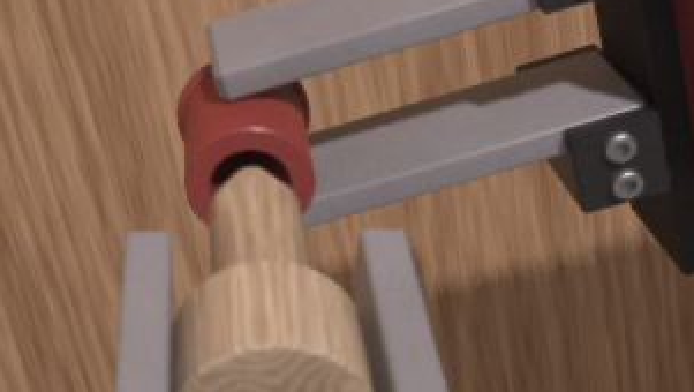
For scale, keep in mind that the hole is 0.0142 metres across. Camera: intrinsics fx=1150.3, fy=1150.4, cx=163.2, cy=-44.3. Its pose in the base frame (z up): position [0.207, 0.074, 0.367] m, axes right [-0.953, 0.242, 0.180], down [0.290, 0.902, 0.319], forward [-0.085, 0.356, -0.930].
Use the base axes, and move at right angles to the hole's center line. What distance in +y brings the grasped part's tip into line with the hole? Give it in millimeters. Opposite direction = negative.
+10.6
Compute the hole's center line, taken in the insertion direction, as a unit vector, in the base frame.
[-0.20, 0.00, -0.98]
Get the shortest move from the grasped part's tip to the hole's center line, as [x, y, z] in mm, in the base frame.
[1.6, 10.6, -0.3]
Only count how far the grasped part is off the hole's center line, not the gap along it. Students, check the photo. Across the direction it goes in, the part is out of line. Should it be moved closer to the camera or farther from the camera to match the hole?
Farther
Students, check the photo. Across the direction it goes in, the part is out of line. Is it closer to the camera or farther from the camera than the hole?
Closer
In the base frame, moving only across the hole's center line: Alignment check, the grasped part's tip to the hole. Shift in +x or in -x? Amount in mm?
+x, 1.6 mm
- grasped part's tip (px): (251, 184)
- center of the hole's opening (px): (250, 185)
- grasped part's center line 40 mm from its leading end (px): (269, 362)
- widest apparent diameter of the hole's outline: 82 px
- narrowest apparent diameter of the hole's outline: 70 px
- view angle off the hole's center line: 33°
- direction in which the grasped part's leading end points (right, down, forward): [0.02, -0.37, 0.93]
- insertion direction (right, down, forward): [0.02, -0.37, 0.93]
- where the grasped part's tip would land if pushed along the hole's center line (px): (246, 131)
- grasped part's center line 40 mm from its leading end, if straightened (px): (269, 362)
